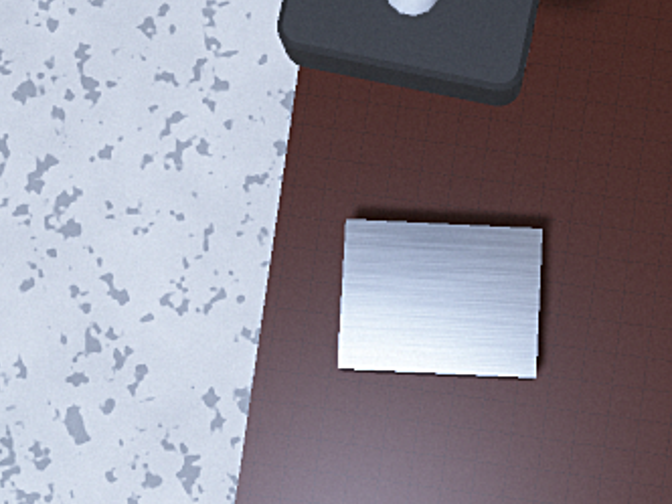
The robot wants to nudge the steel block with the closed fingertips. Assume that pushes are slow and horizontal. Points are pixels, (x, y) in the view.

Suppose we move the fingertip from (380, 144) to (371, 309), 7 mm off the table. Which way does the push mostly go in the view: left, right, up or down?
down

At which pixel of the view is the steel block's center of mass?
(440, 301)

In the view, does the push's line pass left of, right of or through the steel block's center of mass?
Left of it

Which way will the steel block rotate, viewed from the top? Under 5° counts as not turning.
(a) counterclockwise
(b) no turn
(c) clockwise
a
